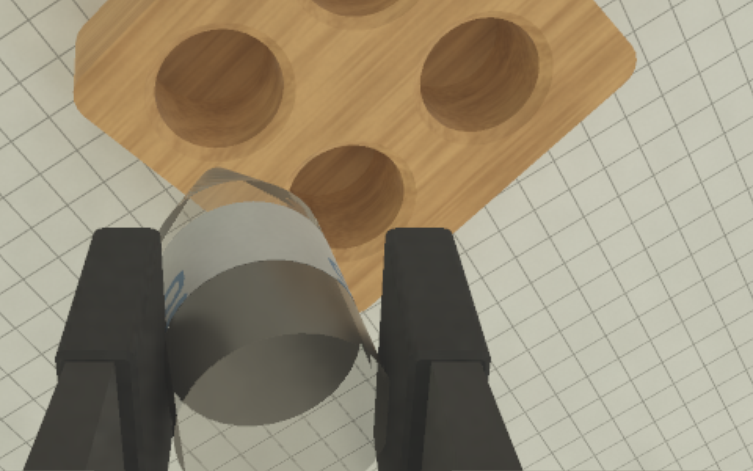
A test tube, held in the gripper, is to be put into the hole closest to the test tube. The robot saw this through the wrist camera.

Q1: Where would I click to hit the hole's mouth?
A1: (221, 94)

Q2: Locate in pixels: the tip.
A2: (216, 184)

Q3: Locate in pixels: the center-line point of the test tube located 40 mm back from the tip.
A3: (271, 374)

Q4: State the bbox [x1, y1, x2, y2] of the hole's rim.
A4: [155, 33, 285, 152]

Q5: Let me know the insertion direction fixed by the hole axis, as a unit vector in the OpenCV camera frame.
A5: [-0.17, -0.43, 0.89]

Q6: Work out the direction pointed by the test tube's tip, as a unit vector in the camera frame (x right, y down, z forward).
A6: [-0.19, -0.40, 0.90]

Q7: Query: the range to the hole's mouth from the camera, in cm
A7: 15.7 cm

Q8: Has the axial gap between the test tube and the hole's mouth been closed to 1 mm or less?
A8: no

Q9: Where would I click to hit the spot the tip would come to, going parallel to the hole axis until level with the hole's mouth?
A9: (196, 96)

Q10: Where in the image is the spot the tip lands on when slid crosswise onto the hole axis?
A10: (246, 182)

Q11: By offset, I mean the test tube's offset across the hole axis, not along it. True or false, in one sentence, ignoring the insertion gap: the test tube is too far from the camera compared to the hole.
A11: False, it is not too far from the camera.

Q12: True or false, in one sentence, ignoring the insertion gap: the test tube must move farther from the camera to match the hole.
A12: True, it must move farther from the camera.

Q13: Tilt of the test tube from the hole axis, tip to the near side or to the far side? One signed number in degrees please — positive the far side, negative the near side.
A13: 1

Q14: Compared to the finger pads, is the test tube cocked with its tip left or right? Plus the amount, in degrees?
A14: left, 11 degrees

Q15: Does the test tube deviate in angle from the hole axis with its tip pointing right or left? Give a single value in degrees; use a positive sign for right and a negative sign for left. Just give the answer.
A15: -2

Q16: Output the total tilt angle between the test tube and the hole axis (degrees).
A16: 2 degrees
